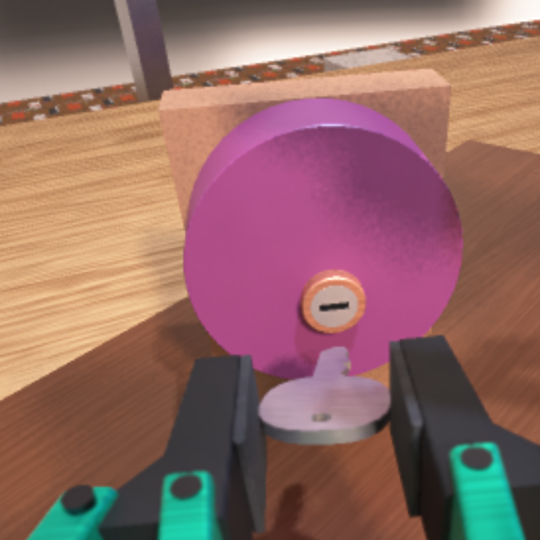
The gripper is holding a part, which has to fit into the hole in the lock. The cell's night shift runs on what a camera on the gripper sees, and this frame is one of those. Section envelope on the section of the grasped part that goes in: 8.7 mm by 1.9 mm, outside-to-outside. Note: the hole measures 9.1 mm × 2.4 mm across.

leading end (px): (339, 350)
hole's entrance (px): (334, 306)
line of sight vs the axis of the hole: 32.9°
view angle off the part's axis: 20.2°
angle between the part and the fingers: 16.2°
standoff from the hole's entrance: 32.0 mm
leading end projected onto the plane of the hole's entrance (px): (323, 287)
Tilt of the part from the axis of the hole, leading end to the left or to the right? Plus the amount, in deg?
right, 9.2°
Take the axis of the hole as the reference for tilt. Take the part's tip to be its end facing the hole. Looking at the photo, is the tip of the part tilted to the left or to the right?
To the right.
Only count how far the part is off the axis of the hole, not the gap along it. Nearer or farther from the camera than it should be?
nearer
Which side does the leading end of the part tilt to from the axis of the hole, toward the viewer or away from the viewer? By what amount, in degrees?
away, 19.3°
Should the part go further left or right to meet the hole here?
right
